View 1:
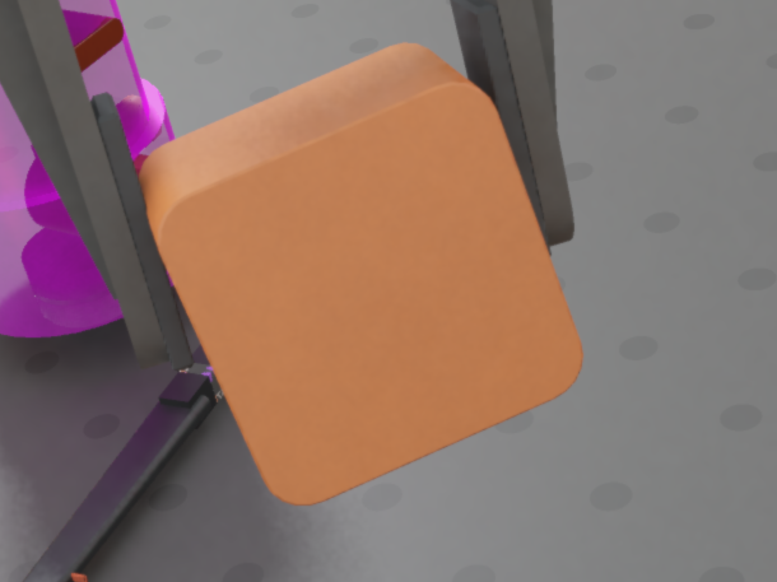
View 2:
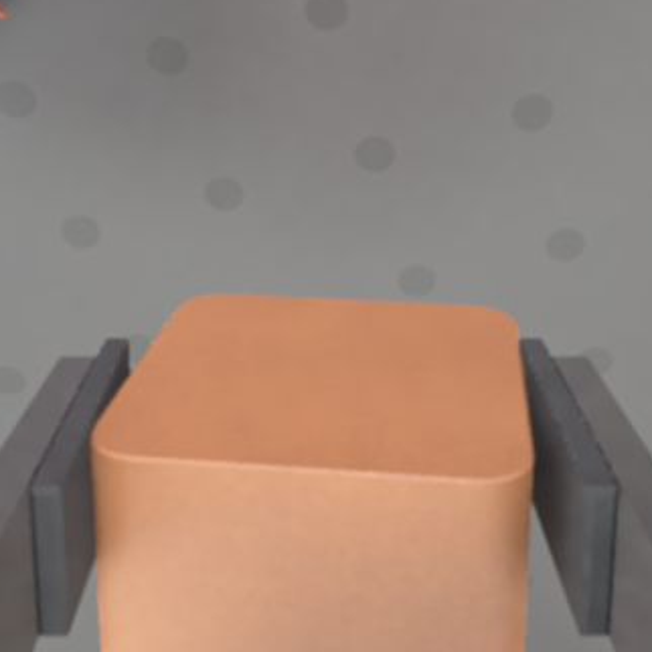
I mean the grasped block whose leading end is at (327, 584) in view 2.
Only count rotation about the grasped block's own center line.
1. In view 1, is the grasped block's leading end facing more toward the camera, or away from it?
Toward
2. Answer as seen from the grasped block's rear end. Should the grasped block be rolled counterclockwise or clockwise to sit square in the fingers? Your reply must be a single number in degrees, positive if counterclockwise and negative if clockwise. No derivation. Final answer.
7
